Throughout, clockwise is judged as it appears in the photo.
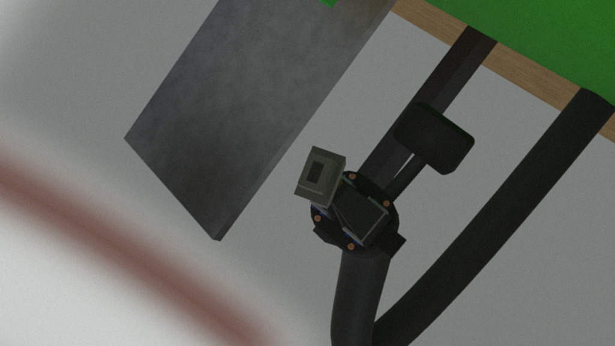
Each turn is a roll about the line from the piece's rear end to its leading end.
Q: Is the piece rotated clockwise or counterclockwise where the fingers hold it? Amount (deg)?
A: counterclockwise, 18°
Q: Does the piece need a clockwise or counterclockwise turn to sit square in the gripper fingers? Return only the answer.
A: clockwise
